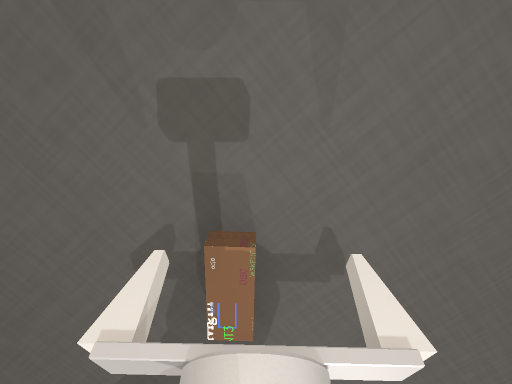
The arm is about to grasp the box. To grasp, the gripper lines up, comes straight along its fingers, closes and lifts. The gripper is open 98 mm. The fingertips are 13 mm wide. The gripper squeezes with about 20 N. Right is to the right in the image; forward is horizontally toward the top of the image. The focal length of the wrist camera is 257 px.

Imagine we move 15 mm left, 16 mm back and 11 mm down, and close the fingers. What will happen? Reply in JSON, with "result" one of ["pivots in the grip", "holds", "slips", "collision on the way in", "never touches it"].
{"result": "never touches it"}

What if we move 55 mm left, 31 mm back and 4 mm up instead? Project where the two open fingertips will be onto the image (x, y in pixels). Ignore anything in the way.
(73, 307) and (247, 311)

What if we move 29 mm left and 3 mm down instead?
(116, 252) and (293, 255)
